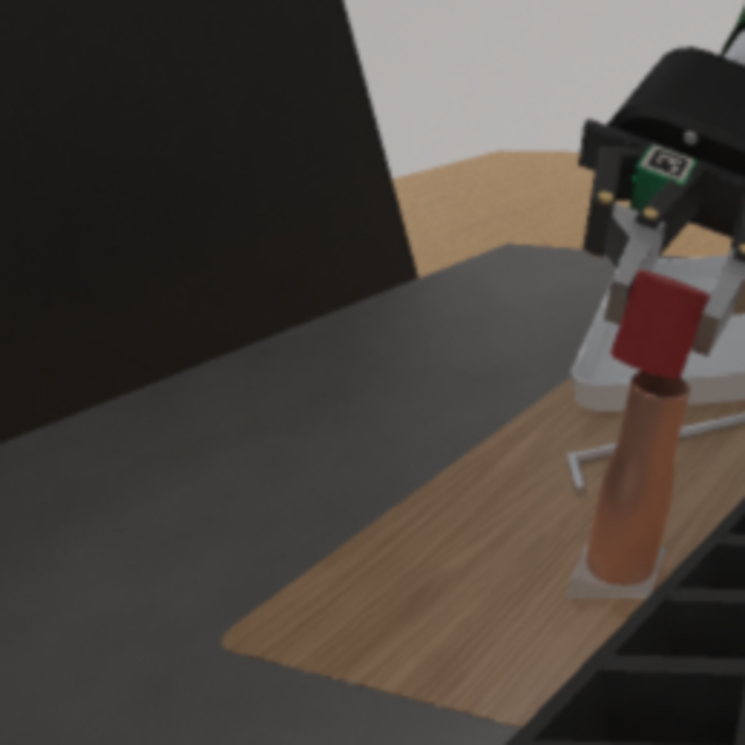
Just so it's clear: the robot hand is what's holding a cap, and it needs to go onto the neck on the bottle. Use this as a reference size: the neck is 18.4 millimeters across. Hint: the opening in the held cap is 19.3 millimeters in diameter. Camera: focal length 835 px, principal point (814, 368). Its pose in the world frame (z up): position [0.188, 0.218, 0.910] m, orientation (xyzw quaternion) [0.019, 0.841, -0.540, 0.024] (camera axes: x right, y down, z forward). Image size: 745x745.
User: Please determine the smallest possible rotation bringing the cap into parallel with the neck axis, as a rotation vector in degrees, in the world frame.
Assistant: [-16, 5, -6]

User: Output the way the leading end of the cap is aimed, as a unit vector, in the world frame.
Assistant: [0.40, 0.27, -0.87]

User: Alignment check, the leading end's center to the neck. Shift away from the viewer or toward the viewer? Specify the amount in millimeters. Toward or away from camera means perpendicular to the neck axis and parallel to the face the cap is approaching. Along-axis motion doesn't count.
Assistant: 1.6 mm toward

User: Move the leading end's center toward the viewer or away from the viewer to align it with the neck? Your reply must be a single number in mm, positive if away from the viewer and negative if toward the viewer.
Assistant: -1.6

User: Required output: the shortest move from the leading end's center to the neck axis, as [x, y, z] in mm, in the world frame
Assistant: [-5.5, 1.2, -1.9]

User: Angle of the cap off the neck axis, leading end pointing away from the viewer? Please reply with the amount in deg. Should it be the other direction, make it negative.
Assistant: -17

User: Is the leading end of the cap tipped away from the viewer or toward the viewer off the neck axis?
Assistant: Toward

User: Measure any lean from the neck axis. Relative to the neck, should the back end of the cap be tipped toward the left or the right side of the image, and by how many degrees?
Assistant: Toward the left side, 7 degrees

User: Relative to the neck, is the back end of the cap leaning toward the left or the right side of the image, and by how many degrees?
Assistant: Toward the right side, 7 degrees

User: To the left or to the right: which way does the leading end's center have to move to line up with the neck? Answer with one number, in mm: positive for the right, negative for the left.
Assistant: +5.7
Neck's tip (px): (661, 383)
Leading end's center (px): (645, 365)
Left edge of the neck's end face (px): (631, 377)
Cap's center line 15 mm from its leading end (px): (661, 319)
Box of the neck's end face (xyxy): [631, 368, 690, 399]
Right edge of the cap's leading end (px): (681, 376)
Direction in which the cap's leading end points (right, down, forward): [-0.35, 0.93, 0.12]
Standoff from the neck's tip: 4.3 mm
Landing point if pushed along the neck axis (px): (643, 377)
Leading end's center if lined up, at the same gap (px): (663, 371)
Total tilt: 18°
